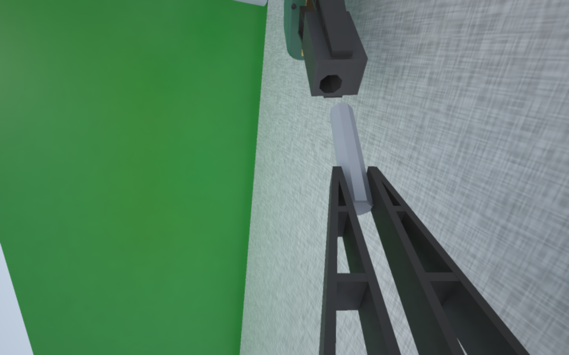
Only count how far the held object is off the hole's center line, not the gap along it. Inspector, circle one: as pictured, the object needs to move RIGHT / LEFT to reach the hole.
Left

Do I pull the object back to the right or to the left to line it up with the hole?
left

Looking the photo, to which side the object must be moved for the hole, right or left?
Left

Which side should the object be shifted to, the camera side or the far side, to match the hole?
The far side, 4.7 mm.

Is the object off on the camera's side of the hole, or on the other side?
the camera's side

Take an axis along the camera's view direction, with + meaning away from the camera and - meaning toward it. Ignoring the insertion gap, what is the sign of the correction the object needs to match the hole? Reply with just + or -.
+

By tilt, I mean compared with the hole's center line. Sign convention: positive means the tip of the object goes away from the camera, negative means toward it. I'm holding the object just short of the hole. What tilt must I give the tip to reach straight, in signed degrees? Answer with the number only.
-4

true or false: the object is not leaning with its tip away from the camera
false

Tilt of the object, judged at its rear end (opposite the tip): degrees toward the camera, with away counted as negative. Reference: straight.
4°

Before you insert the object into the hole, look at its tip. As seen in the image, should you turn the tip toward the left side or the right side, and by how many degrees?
The left side, 3 degrees
